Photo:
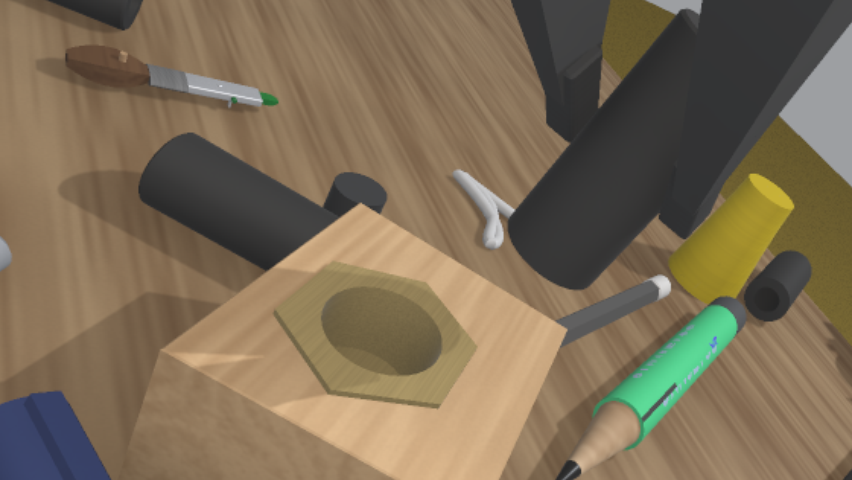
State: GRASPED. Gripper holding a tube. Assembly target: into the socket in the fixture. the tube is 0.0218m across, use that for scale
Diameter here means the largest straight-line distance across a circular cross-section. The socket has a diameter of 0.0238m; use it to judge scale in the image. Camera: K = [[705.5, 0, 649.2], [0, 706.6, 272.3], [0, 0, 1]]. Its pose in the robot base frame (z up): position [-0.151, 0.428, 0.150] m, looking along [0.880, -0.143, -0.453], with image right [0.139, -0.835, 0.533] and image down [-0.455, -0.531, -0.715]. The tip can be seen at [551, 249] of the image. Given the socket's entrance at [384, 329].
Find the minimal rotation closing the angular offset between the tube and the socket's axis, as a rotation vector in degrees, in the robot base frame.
[-8, -1, 0]
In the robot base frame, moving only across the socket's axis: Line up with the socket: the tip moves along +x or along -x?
-x
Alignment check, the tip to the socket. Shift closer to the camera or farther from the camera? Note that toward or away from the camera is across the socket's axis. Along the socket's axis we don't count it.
Closer
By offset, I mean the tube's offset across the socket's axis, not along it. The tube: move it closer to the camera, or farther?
Closer
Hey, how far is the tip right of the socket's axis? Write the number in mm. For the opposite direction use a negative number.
20.5
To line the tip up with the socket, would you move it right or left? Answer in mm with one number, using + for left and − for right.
20.5
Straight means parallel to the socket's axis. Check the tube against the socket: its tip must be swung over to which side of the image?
Right
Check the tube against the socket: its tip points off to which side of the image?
Left
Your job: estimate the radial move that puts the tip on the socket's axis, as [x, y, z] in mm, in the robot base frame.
[-18.3, 19.3, 0.0]
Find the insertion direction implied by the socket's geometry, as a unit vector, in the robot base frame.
[0.00, 0.00, -1.00]
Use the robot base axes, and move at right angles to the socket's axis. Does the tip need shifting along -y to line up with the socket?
No
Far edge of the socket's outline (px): [407, 298]
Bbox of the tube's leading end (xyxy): [507, 211, 593, 290]
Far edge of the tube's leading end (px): [561, 227]
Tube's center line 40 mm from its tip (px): [678, 106]
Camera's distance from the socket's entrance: 14.9 cm
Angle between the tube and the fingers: 48°
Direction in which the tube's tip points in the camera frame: [-0.64, 0.64, 0.42]
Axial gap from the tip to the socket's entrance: 25.0 mm
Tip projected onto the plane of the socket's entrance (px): [499, 331]
